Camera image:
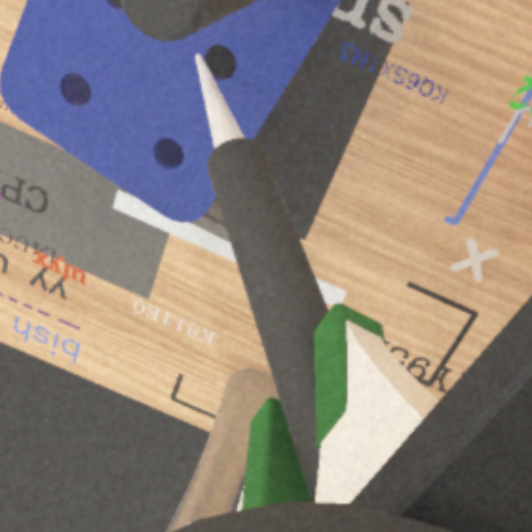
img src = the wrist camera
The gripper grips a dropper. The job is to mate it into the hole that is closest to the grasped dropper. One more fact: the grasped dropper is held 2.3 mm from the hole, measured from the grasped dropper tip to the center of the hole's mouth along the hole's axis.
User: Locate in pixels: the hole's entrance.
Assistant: (219, 63)

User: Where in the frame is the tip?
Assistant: (198, 56)

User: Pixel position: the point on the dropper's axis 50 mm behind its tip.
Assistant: (244, 184)

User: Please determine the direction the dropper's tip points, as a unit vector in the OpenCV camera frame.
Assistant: [-0.28, -0.75, 0.60]

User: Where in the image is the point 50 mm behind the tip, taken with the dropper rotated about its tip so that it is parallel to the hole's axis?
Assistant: (116, 107)

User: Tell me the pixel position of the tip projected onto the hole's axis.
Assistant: (216, 64)

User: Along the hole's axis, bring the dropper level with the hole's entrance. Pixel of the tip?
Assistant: (201, 54)

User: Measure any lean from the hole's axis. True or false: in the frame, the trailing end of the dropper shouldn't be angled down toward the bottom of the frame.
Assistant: True

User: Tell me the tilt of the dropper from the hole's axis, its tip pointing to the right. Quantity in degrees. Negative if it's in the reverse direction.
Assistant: -26

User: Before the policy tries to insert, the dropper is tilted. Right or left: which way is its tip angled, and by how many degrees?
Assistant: Left, 26 degrees

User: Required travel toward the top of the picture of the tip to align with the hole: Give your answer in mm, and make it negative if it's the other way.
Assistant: -1.8

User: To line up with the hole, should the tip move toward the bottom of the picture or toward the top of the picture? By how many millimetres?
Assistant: Down, 1.8 mm

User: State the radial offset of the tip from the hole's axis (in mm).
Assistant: 5.0 mm
